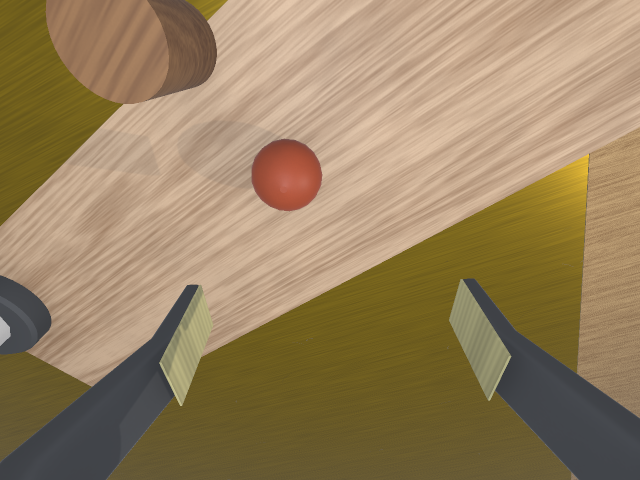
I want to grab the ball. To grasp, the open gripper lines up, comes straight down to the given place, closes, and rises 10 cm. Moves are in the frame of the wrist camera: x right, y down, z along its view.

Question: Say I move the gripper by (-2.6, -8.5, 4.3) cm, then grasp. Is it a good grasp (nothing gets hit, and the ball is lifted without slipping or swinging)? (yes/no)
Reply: no

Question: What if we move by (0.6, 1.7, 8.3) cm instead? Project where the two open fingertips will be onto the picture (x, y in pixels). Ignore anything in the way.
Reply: (260, 304) and (409, 301)

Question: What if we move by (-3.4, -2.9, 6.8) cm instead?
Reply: (194, 239) and (355, 235)

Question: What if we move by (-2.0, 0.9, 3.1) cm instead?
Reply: (192, 310) and (390, 306)
